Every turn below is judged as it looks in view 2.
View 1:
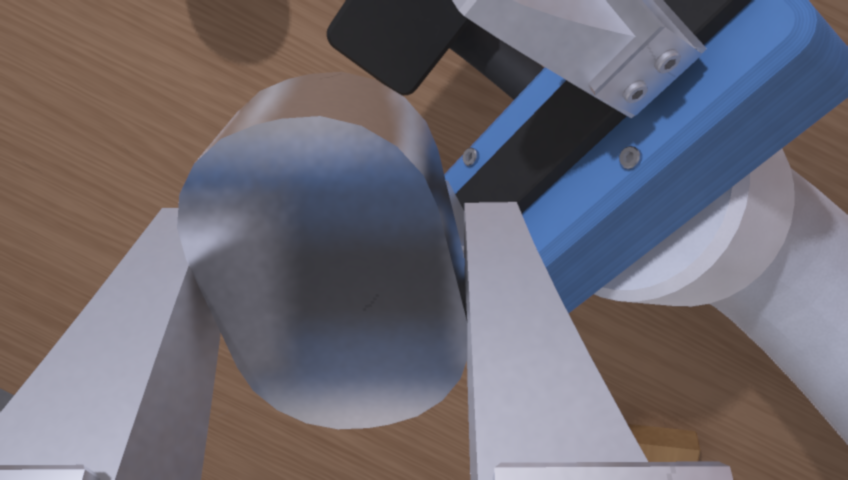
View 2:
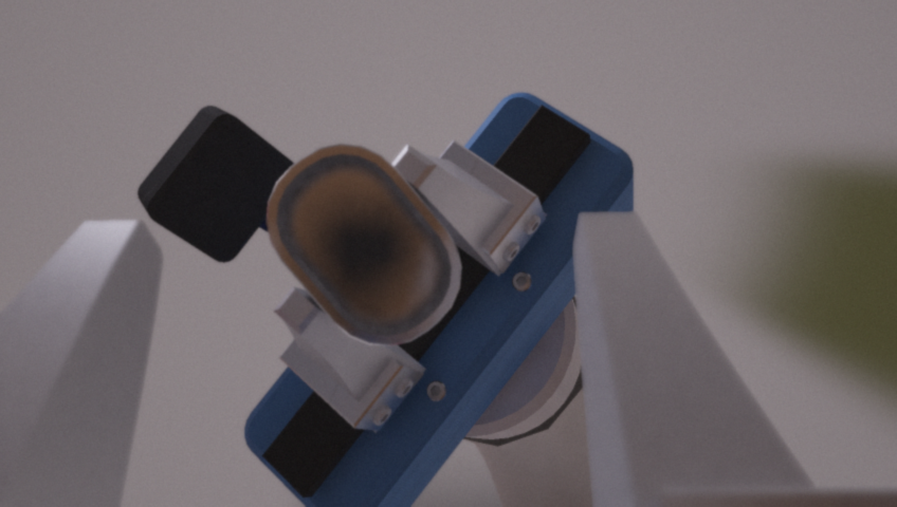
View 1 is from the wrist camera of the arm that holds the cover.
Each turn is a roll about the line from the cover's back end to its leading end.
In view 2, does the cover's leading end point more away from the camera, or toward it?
Toward
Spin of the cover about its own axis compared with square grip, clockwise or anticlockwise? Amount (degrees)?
11.8° clockwise
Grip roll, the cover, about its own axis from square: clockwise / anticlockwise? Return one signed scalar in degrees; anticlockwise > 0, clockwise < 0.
-11.8
